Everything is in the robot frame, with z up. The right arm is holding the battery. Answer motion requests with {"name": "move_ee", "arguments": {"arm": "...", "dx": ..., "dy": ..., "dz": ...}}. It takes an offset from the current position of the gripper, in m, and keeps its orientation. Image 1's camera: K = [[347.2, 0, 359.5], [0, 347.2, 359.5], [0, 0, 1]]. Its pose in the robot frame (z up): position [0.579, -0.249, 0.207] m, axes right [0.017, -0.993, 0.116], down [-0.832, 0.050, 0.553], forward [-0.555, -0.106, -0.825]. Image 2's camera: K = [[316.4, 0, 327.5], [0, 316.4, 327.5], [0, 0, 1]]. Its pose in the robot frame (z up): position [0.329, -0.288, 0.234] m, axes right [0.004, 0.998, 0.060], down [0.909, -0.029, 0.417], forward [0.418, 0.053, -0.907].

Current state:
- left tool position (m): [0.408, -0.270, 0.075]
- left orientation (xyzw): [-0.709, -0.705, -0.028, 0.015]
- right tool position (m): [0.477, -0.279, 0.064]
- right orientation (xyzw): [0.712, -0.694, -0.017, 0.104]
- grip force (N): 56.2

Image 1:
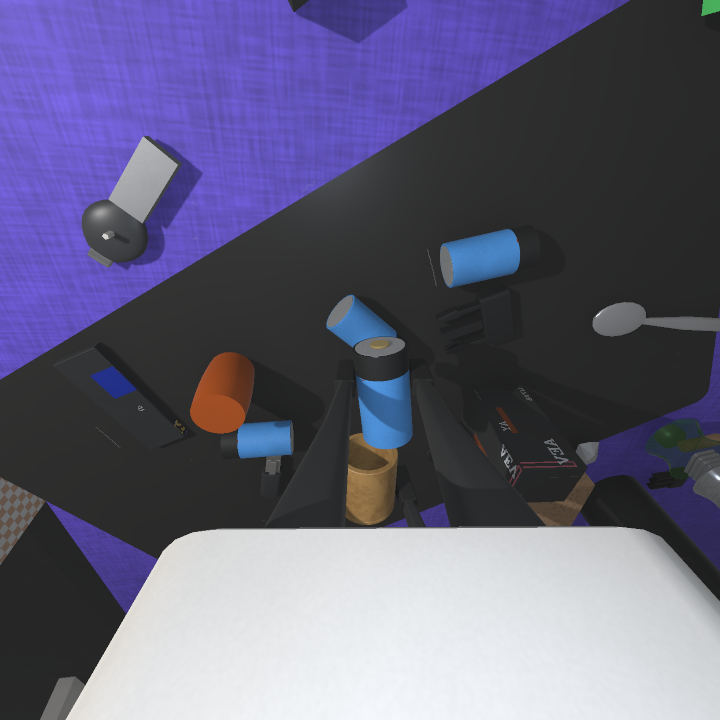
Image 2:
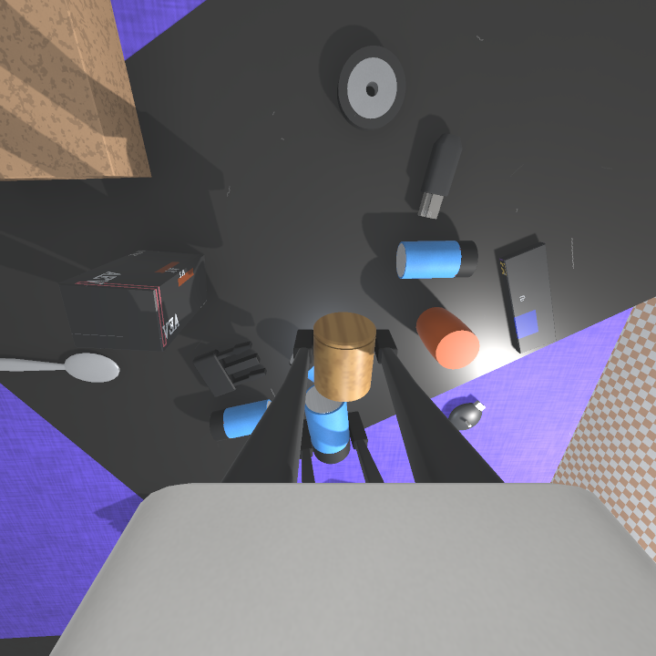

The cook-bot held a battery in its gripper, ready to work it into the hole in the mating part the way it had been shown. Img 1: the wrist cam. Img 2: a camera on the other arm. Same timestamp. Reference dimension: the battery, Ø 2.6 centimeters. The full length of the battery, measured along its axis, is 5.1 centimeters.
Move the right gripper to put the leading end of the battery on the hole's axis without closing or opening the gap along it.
{"name": "move_ee", "arguments": {"arm": "right", "dx": 0.000, "dy": 0.010, "dz": 0.000}}
